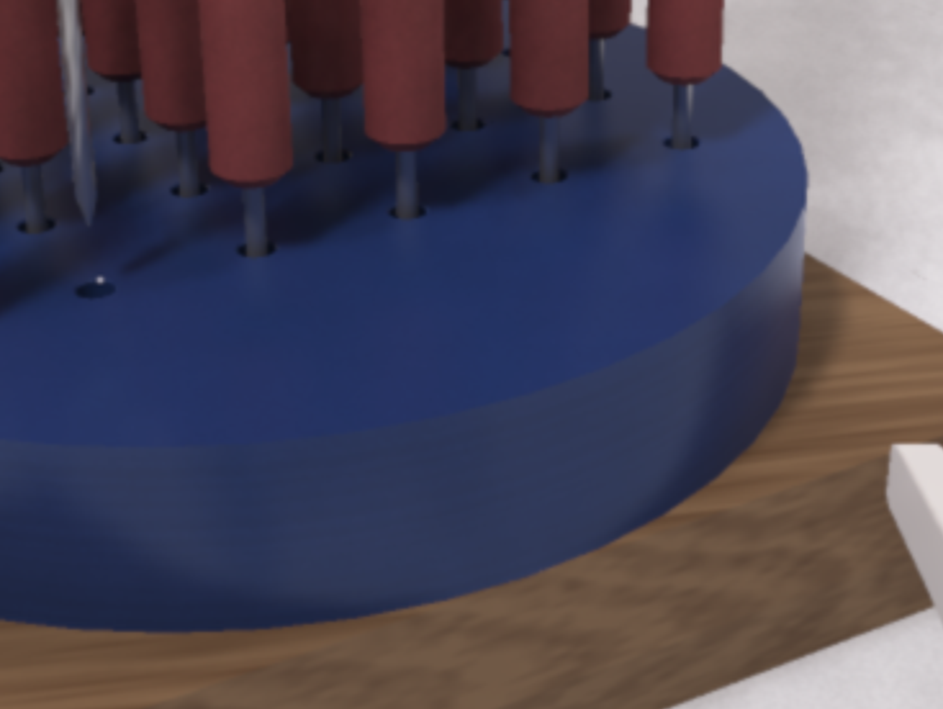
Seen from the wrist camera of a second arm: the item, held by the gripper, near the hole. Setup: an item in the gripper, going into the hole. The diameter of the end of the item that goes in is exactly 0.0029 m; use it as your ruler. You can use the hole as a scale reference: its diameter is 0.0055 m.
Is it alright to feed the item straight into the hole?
Yes. It's lined up and straight, so slide it straight in.
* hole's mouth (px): [95, 288]
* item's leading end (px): [89, 225]
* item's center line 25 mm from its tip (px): [72, 48]
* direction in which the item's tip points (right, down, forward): [0.04, 0.92, 0.39]
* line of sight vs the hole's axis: 64°
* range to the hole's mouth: 27.9 cm
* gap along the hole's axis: 9 mm
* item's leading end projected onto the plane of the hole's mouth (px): [95, 288]
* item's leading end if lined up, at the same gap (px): [89, 225]
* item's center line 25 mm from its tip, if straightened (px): [72, 48]
